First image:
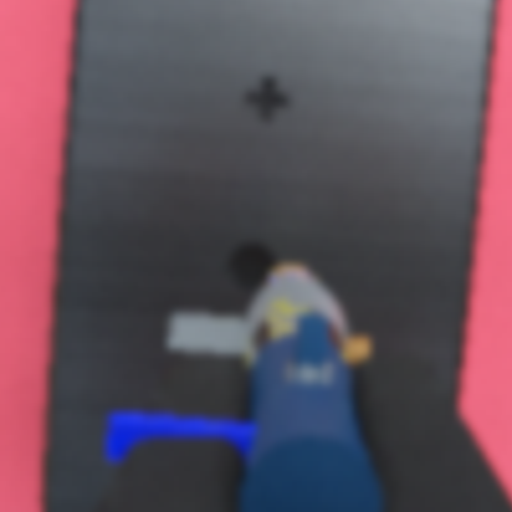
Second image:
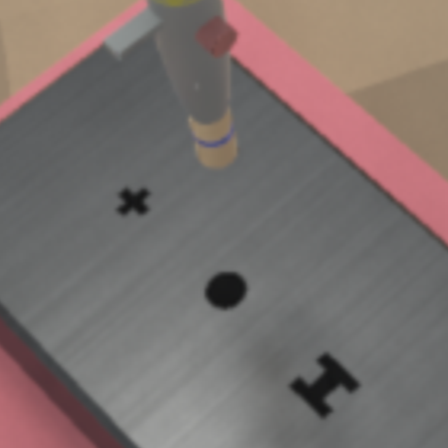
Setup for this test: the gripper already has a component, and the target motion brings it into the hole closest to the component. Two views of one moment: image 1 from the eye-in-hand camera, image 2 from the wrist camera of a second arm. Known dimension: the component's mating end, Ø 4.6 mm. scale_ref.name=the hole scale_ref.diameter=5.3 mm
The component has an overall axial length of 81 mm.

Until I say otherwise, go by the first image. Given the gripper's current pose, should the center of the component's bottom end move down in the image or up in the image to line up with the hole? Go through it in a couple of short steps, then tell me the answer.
Tip at [291, 290], hole at [252, 266]
Gap along the axis ≈ 26.8 mm
Pushed straight in, it lands at [290, 260]
Its miss has a component of 6.6 px up in the image
Scale that way ≈ 9.21 px/mm
Offset = 6.6 / 9.21 = 0.7 mm
Final answer: Down

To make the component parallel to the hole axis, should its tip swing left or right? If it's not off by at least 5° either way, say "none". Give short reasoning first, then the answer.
Tip at [291, 290]
50 mm back along its center line: [300, 387]
If it were straight, that would be at [294, 382]
The difference has a component of 5.7 px right
At about 15.36 px/mm, that's 5.7 / 15.36 = 0.4 mm
Its tail end leans asin(0.4 / 50) = 0° that way
Final answer: none

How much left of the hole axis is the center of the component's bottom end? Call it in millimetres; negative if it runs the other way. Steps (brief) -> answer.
Tip at [291, 290], hole at [252, 266]
Gap along the axis ≈ 26.8 mm
Pushed straight in, it lands at [290, 260]
Its miss has a component of 37.7 px right
Scale that way ≈ 9.27 px/mm
Offset = 37.7 / 9.27 = 4.1 mm
Final answer: -4.1

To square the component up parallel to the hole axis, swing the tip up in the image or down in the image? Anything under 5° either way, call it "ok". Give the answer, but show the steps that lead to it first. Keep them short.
Tip at [291, 290]
50 mm back along its center line: [300, 387]
If it were straight, that would be at [294, 382]
The difference has a component of 5.5 px down in the image
At about 15.13 px/mm, that's 5.5 / 15.13 = 0.4 mm
Its tail end leans asin(0.4 / 50) = 0° that way
Final answer: ok
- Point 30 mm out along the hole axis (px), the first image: [246, 302]
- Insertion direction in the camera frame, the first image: [-0.01, -0.19, 0.98]
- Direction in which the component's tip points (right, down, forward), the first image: [-0.02, -0.19, 0.98]
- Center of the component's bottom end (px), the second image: [217, 151]
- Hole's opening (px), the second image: [226, 290]
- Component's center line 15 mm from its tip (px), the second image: [201, 79]
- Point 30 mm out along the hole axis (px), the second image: [193, 164]
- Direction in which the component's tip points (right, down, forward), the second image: [0.01, 0.63, 0.78]
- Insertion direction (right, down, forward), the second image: [0.02, 0.63, 0.78]
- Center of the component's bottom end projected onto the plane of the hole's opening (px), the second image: [244, 264]

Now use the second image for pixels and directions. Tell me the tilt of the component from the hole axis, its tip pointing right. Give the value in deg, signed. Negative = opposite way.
-1

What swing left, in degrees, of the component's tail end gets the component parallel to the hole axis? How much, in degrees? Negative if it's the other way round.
1
